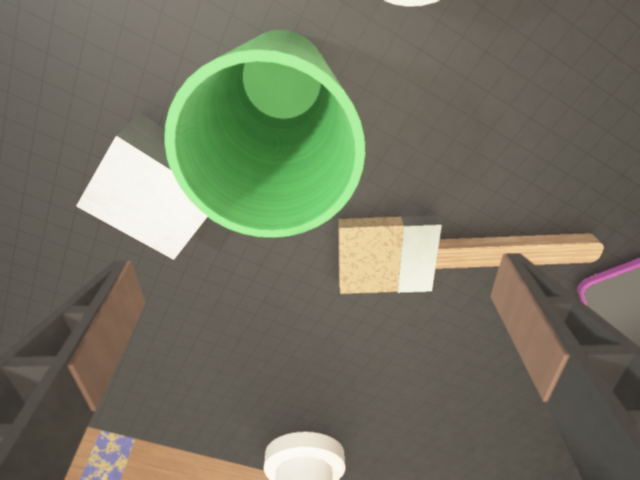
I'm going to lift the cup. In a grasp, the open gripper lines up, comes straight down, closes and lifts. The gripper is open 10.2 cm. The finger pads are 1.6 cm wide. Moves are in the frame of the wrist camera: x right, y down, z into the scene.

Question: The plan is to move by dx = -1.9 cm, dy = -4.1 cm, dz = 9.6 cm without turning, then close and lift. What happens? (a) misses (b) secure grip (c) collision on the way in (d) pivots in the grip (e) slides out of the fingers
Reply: e

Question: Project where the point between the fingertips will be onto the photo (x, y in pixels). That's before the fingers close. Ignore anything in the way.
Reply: (281, 181)

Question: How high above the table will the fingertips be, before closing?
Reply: 6.5 cm

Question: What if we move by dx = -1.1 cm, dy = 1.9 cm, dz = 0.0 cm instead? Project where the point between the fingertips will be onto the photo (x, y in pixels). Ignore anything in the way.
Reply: (280, 346)

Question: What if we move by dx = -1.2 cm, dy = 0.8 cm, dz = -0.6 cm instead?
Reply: (275, 310)
